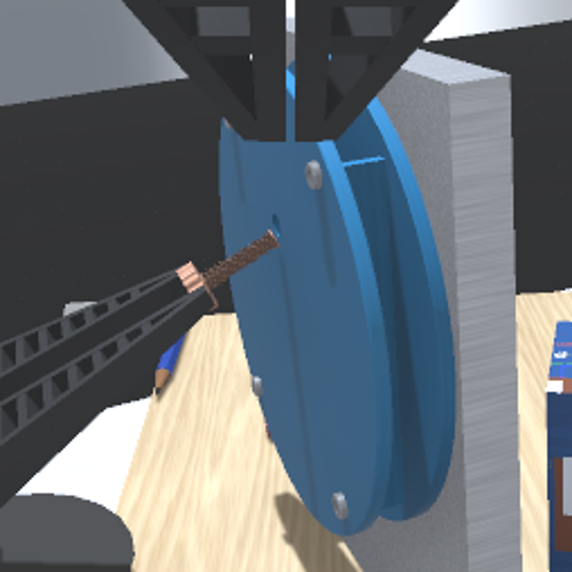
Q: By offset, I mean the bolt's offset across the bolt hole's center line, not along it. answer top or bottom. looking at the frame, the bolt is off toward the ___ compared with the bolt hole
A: bottom

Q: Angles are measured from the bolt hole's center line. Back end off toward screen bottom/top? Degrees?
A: Toward screen bottom, 22°

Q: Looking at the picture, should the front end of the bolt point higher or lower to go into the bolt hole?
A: lower

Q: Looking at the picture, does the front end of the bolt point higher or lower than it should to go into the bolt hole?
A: higher

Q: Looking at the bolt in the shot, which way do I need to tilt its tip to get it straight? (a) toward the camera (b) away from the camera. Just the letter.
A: b

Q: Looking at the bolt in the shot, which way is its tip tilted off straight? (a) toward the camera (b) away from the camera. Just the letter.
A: a
